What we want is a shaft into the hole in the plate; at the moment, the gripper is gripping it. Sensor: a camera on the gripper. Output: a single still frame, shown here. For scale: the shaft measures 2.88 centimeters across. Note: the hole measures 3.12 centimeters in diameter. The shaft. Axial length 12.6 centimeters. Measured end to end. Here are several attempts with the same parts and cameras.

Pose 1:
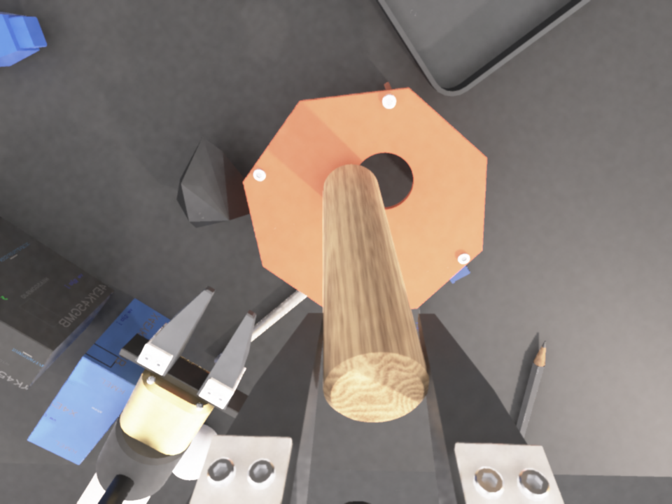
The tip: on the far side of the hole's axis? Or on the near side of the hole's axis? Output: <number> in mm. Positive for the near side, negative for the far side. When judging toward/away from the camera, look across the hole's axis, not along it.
-3
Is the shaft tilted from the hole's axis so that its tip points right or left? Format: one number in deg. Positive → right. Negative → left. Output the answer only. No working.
-5
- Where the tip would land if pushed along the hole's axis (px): (350, 187)

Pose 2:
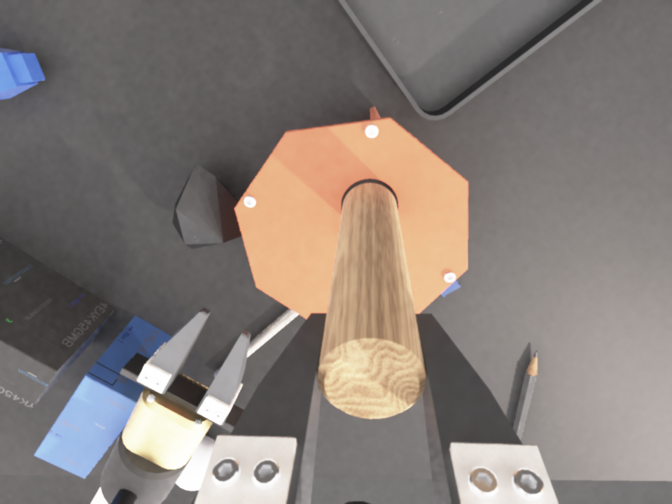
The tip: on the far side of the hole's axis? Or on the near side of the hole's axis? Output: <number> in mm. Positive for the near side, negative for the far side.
0
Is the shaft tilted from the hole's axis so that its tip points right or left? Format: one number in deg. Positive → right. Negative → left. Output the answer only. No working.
0
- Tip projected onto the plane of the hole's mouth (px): (369, 206)

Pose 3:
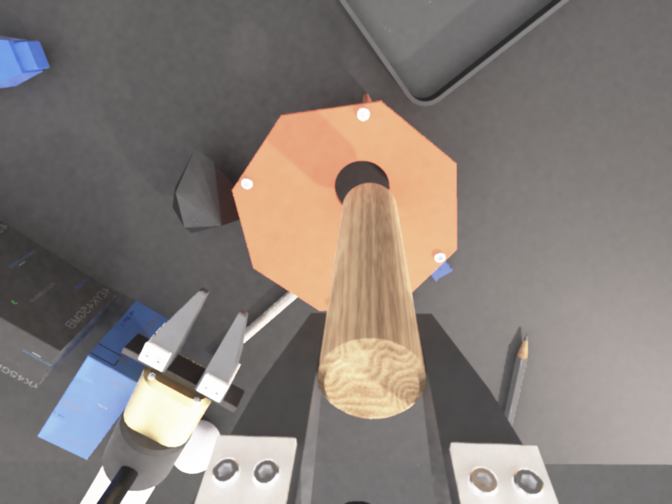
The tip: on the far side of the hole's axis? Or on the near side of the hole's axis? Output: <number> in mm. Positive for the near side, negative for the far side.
-6
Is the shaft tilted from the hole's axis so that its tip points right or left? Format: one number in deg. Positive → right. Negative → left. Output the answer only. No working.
0
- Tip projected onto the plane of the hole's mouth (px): (369, 198)

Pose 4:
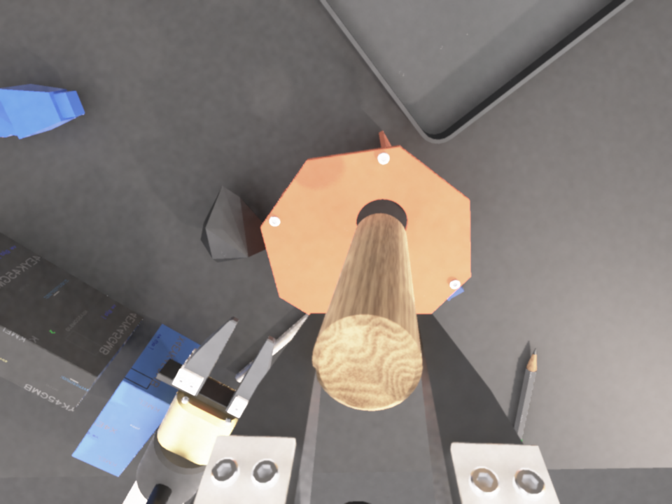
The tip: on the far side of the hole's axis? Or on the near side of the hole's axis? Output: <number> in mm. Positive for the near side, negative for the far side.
2
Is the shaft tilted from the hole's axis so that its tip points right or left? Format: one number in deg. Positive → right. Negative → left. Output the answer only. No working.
3
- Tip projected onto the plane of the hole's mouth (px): (378, 221)

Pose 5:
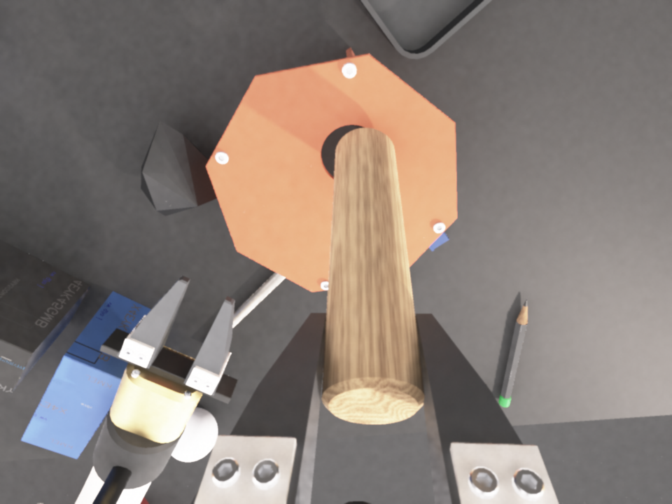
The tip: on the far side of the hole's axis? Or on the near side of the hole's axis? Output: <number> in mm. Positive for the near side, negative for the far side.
3
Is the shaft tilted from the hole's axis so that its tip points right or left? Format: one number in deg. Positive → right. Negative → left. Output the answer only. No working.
4
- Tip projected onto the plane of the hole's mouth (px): (364, 149)

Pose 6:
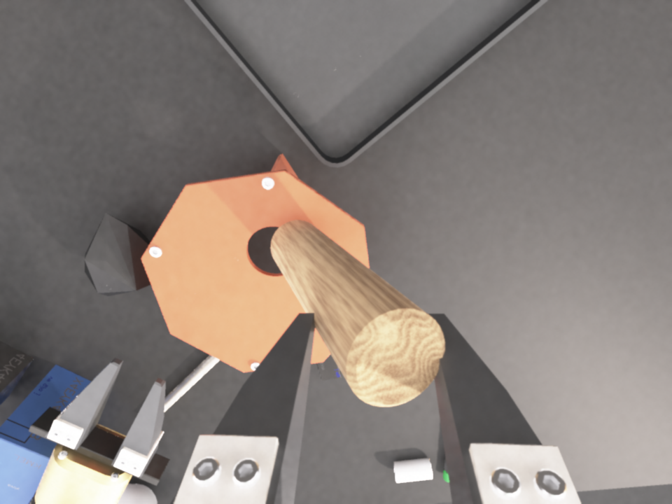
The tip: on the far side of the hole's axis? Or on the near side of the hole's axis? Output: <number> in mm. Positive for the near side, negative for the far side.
9
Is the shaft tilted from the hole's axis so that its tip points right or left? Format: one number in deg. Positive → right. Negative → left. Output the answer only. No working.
-14
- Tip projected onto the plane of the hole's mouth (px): (296, 242)

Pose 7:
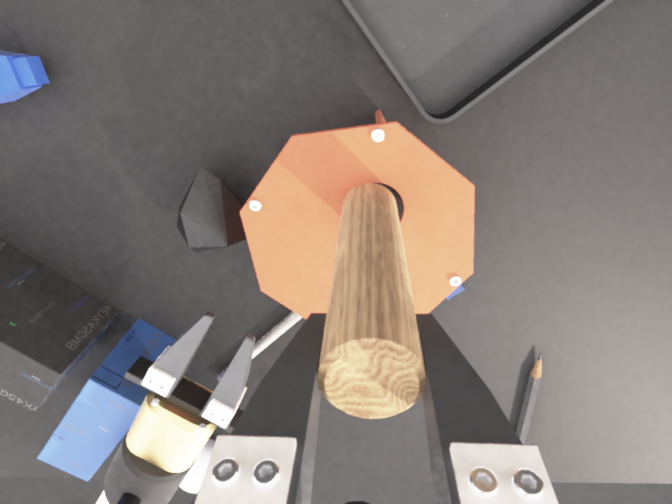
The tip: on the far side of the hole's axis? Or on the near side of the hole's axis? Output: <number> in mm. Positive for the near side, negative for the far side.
2
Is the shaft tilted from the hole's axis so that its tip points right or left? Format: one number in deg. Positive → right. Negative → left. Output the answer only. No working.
0
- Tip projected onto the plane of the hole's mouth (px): (369, 207)

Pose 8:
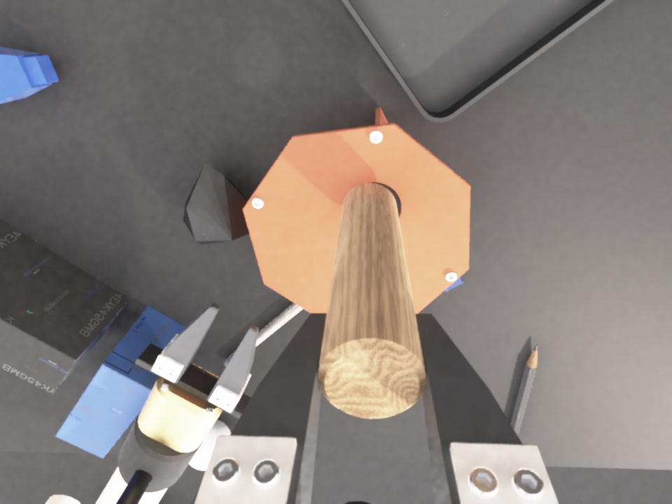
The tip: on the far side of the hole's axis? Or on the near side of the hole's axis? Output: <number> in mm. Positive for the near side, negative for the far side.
4
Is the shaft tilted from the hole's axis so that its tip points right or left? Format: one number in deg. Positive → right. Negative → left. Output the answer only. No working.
-1
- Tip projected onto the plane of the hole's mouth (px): (369, 202)
